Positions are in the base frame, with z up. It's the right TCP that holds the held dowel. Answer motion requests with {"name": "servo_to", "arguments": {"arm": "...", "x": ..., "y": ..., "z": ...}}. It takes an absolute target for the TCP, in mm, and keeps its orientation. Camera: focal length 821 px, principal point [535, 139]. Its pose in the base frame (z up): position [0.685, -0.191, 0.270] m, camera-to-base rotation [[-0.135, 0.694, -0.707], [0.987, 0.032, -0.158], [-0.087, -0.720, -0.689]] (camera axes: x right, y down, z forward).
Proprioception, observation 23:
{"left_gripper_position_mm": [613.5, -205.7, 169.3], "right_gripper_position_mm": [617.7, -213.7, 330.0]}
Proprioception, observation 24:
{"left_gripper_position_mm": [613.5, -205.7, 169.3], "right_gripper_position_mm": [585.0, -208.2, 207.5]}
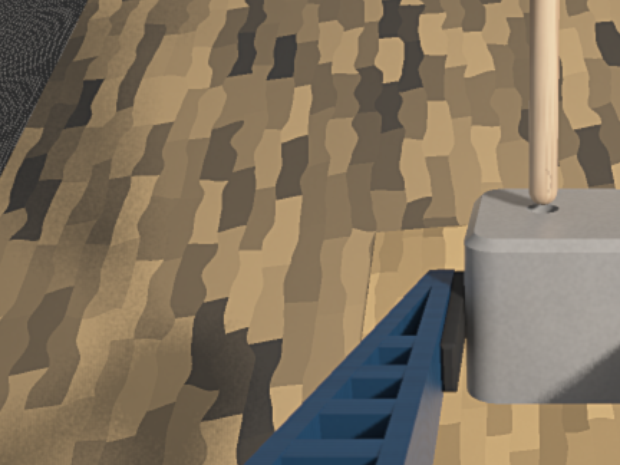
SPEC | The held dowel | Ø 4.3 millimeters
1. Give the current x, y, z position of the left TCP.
[613.5, -205.7, 169.3]
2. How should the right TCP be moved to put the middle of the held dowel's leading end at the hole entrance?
{"name": "servo_to", "arguments": {"arm": "right", "x": 585.4, "y": -208.3, "z": 207.0}}
